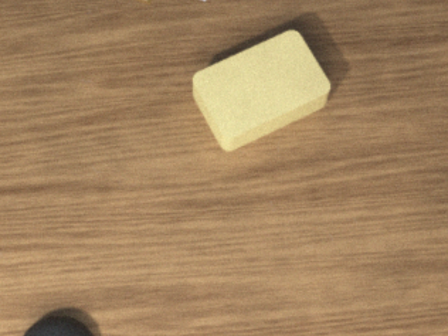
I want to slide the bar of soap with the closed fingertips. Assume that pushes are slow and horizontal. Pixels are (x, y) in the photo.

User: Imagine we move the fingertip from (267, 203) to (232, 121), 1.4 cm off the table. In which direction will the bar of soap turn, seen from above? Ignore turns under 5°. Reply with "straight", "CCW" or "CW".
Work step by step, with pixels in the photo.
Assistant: In the photo, it goes mostly up.
The center of mass is at (260, 90).
The push's line passes left of the center of mass.
Pushing up, left of the center of mass, turns it clockwise.
Answer: CW
